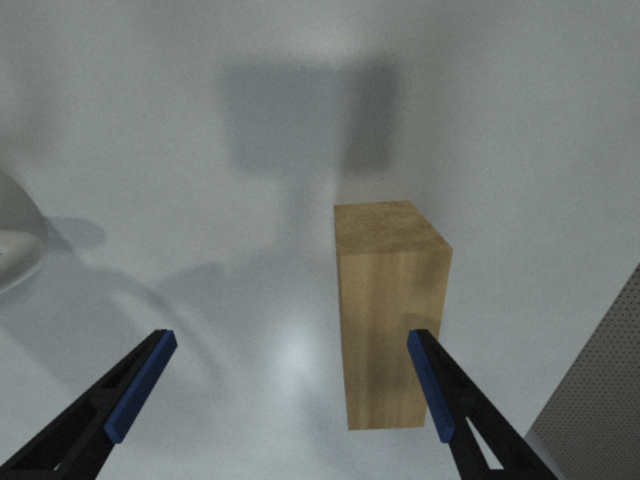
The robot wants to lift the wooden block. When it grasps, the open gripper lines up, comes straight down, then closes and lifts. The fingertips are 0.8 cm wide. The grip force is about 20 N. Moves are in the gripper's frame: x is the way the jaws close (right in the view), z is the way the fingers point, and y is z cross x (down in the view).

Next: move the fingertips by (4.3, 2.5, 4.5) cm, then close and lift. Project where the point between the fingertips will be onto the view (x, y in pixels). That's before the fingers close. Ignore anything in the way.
(380, 306)

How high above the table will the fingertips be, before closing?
1.7 cm

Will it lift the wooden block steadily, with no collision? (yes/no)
yes

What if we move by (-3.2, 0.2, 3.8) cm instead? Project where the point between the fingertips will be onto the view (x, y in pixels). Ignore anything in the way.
(234, 279)
